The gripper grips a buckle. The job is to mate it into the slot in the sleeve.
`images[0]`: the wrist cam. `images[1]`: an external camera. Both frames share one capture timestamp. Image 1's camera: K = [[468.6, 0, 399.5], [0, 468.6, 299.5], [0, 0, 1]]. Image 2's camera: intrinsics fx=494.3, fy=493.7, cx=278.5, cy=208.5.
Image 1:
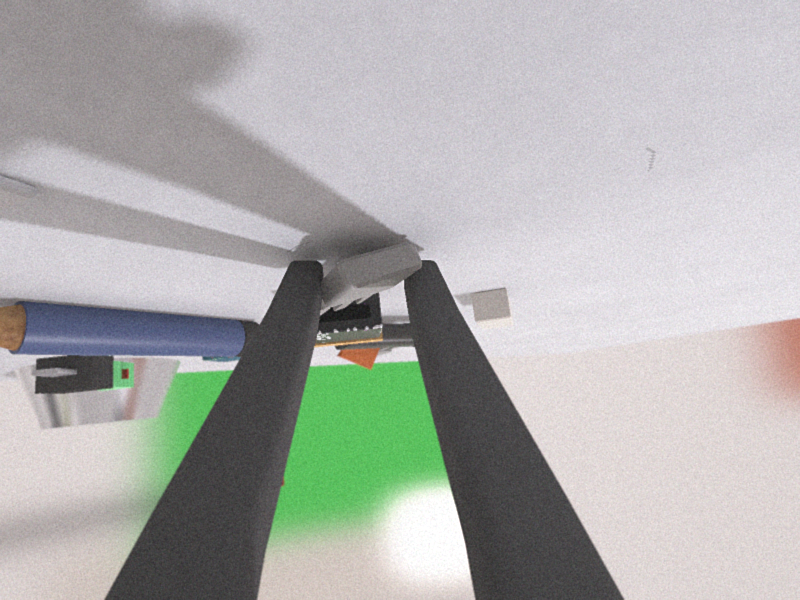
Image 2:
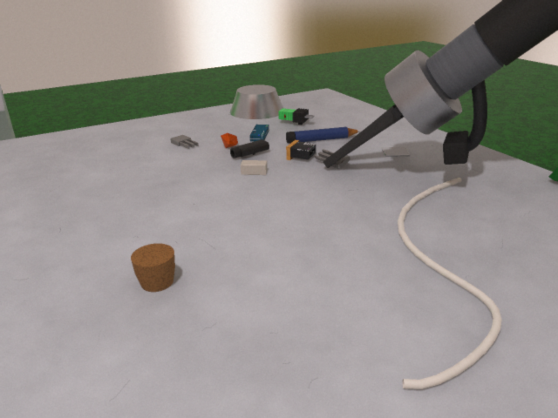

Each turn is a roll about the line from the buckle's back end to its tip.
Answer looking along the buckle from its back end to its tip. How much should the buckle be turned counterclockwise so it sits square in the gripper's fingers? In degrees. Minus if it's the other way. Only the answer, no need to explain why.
-21
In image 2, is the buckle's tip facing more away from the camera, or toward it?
away
